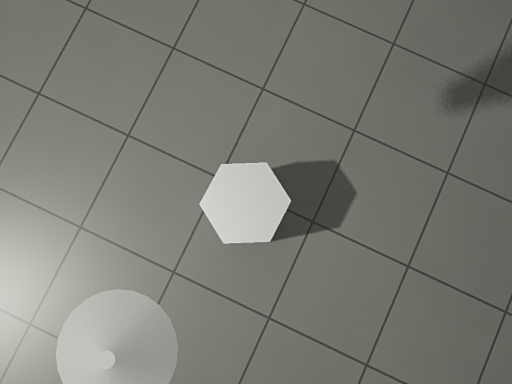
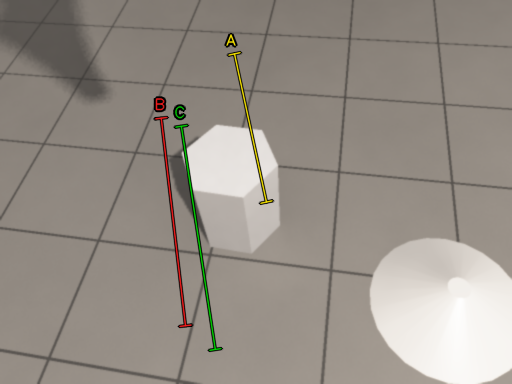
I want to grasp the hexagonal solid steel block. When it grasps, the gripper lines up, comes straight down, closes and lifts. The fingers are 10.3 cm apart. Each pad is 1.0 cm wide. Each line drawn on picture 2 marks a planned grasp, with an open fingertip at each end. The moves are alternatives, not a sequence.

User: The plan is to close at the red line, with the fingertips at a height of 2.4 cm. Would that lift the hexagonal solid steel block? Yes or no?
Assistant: No

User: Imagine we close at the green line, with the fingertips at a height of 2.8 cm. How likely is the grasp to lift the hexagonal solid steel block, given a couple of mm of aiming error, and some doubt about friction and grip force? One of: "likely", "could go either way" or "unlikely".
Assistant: unlikely

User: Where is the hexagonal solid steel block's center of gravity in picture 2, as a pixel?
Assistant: (234, 191)
